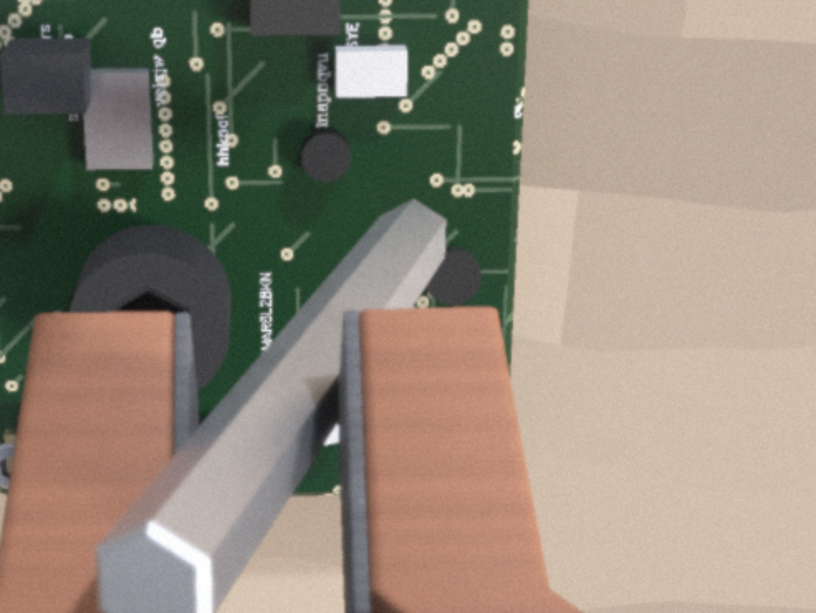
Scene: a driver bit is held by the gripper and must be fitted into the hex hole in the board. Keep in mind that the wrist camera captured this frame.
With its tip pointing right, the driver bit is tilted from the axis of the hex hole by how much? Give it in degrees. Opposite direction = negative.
15
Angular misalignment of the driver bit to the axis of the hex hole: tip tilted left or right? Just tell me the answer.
Right
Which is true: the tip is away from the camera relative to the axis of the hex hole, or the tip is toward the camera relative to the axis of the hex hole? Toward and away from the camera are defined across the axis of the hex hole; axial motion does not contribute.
Toward
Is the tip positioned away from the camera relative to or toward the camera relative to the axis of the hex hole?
Toward
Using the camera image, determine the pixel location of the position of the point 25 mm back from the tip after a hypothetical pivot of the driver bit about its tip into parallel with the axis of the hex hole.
[437, 324]
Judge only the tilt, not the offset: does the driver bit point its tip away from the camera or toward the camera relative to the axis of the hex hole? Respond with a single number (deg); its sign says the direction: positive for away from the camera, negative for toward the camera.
4
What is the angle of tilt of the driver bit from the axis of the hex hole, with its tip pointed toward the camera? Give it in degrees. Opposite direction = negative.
-4
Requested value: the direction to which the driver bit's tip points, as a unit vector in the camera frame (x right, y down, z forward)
[0.23, -0.36, 0.91]
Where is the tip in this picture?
[413, 235]
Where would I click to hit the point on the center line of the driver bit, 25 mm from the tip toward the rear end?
[362, 303]
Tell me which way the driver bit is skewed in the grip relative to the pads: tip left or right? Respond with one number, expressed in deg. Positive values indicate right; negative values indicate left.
15
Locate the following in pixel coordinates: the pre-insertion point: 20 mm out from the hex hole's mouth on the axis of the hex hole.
[136, 405]
